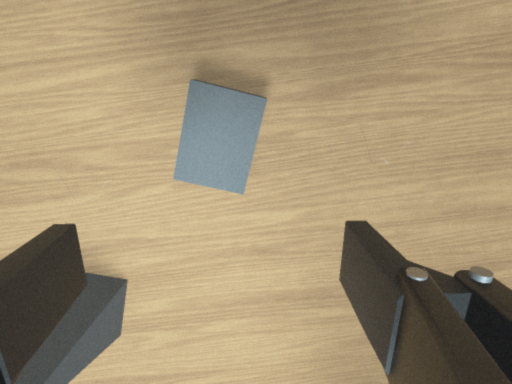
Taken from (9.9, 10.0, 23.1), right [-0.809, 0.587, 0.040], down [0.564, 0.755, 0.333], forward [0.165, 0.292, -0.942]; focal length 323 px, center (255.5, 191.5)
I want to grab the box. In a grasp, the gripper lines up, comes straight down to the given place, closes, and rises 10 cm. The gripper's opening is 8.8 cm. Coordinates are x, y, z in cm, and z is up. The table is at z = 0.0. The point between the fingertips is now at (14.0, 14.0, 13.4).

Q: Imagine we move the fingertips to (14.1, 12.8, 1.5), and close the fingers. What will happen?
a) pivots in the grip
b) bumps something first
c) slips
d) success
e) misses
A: d

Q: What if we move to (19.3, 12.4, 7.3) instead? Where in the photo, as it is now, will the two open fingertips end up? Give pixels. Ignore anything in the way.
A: (42, 228) and (210, 226)

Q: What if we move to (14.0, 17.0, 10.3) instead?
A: (163, 266) and (355, 263)

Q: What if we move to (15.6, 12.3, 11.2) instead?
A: (47, 217) and (270, 215)

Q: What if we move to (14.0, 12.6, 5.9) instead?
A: (128, 166) and (290, 165)

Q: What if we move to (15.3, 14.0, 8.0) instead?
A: (115, 212) and (289, 211)

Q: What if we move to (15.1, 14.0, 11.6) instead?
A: (84, 245) and (306, 242)

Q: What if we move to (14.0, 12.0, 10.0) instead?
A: (84, 178) and (294, 177)
